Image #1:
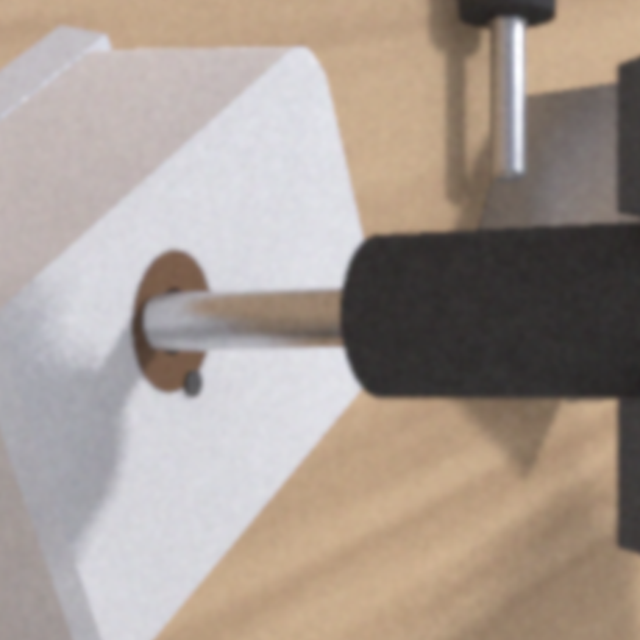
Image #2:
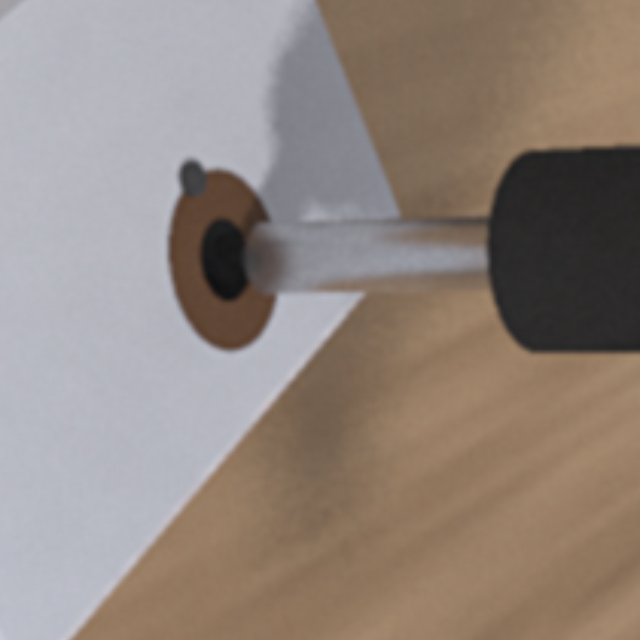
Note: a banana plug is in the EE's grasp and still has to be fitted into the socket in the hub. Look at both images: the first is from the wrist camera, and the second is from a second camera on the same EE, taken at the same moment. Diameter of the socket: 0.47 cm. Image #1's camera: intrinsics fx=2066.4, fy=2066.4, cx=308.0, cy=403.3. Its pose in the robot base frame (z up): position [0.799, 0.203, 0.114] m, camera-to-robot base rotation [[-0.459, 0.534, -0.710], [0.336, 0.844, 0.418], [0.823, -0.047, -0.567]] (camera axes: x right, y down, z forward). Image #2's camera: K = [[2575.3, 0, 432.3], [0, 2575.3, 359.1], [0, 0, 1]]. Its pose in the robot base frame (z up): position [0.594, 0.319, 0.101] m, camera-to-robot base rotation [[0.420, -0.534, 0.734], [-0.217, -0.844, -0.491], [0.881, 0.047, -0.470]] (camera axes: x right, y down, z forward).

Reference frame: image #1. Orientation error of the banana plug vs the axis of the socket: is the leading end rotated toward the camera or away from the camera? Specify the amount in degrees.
away, 1°

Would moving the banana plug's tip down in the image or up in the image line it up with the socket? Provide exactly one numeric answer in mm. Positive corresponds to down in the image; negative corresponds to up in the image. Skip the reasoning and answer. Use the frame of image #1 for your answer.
0

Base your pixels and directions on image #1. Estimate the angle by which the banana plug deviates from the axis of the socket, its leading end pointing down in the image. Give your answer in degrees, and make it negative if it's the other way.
4

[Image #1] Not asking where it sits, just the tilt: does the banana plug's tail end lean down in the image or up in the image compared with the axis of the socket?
up

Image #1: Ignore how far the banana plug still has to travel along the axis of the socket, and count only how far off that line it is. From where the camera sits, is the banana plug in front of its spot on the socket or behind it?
in front

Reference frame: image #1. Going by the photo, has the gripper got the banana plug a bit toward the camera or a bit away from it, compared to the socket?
A bit toward the camera, 3 mm.
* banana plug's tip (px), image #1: x=154, y=322
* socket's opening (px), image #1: x=172, y=321
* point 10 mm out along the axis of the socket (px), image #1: x=294, y=329
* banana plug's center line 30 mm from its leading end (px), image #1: x=550, y=312
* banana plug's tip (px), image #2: x=256, y=258
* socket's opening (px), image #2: x=225, y=260
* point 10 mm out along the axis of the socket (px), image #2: x=375, y=242
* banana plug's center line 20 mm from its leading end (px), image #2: x=571, y=250
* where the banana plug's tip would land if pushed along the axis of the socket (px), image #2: x=253, y=259
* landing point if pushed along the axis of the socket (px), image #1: x=151, y=322

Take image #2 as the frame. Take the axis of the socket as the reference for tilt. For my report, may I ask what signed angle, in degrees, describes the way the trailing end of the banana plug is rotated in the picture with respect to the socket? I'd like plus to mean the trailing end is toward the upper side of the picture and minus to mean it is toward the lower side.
-4°

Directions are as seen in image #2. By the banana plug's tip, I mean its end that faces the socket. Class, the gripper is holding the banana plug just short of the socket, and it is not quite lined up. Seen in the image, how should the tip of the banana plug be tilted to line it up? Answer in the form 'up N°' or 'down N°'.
down 4°
